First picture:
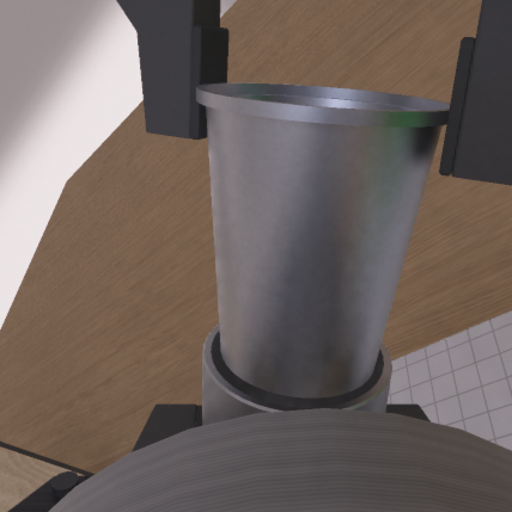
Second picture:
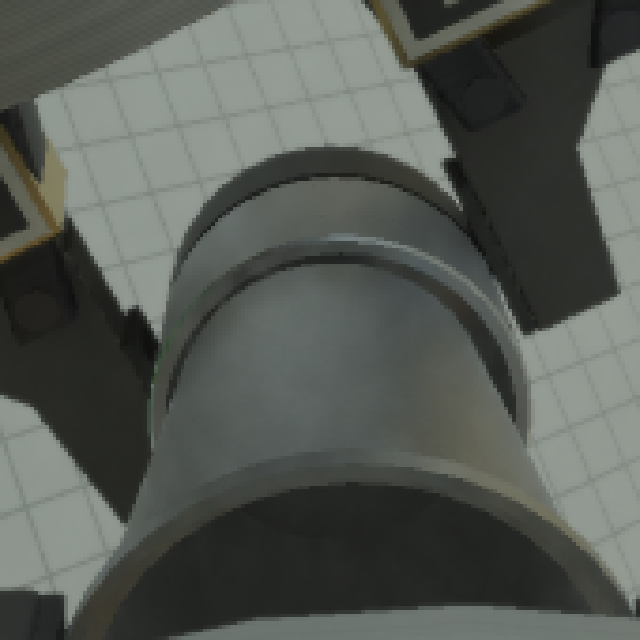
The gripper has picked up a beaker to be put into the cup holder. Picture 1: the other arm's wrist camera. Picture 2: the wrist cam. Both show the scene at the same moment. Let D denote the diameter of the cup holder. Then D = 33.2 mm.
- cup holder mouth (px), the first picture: [296, 349]
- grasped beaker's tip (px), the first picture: [297, 351]
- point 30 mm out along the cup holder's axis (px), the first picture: [307, 204]
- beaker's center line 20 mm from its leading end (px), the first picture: [307, 253]
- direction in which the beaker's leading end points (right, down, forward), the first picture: [-0.07, 0.94, 0.32]
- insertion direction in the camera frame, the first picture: [-0.03, 0.92, 0.38]
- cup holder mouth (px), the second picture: [341, 421]
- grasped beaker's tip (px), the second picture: [332, 406]
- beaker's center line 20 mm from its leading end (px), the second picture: [340, 519]
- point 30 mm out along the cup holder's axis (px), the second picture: [355, 579]
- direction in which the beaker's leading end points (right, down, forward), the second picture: [-0.01, -0.28, 0.96]
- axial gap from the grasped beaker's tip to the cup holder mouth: 1.1 mm
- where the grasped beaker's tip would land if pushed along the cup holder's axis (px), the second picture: [332, 401]
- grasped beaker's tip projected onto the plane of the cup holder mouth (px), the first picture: [296, 356]
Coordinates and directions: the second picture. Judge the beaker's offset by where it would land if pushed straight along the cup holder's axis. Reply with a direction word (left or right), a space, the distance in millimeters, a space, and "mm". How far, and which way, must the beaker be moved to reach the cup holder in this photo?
right 0.7 mm
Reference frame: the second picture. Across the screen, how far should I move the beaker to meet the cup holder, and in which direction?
0.7 mm to the right
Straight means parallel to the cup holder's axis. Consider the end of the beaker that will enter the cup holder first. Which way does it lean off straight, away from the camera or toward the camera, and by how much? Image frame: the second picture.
Toward the camera, 4°
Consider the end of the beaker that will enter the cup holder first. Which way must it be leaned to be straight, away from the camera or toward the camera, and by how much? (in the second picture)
Away from the camera, 4°
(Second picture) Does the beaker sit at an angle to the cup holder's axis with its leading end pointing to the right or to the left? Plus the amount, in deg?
0°
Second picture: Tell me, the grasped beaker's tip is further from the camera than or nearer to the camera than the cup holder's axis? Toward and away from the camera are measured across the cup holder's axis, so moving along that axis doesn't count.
nearer
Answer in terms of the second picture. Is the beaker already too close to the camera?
Yes
